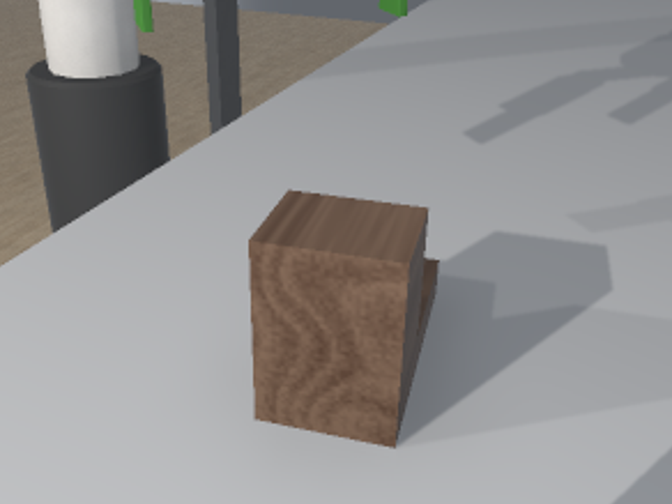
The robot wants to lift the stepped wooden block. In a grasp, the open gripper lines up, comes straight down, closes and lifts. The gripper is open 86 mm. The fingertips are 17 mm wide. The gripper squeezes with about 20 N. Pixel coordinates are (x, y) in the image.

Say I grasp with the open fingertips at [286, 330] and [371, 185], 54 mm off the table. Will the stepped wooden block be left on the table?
No
